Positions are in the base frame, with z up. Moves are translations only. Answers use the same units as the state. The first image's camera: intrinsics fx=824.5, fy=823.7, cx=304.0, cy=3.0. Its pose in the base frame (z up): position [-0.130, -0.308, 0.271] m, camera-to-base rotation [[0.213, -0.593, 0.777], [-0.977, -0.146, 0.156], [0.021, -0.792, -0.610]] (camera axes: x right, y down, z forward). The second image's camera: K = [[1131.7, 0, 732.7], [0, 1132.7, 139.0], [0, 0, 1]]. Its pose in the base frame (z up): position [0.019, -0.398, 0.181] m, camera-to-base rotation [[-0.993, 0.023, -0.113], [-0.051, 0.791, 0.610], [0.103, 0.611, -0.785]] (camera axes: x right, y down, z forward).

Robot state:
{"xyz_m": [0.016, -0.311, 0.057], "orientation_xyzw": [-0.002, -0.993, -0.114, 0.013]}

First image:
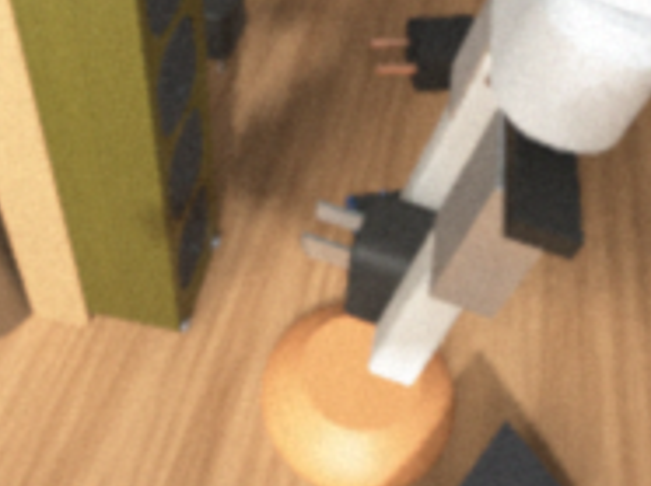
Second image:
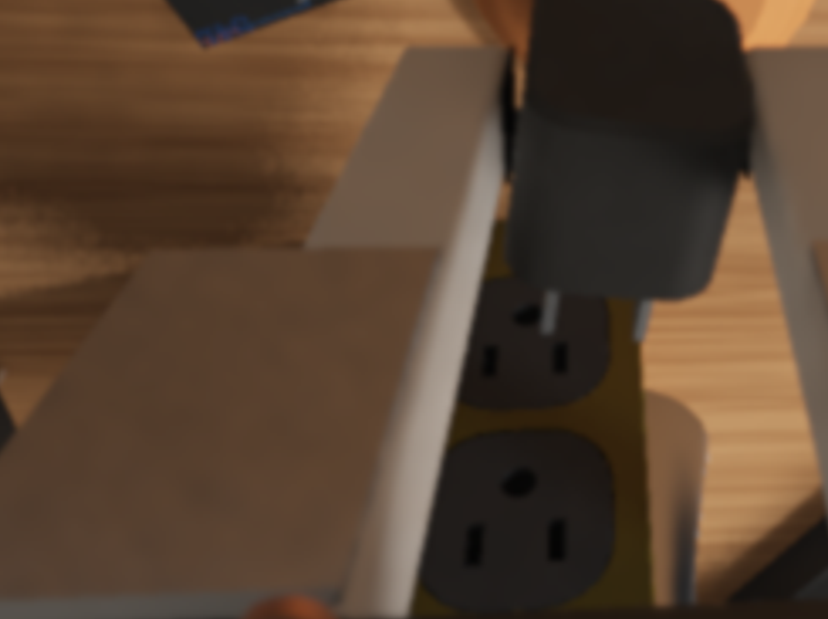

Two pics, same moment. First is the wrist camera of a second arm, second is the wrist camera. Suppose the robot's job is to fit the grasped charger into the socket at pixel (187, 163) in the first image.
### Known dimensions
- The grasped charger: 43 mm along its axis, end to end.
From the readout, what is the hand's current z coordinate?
0.057

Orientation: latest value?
[-0.002, -0.993, -0.114, 0.013]

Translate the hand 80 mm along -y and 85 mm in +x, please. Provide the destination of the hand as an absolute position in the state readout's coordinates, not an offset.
[0.101, -0.391, 0.057]
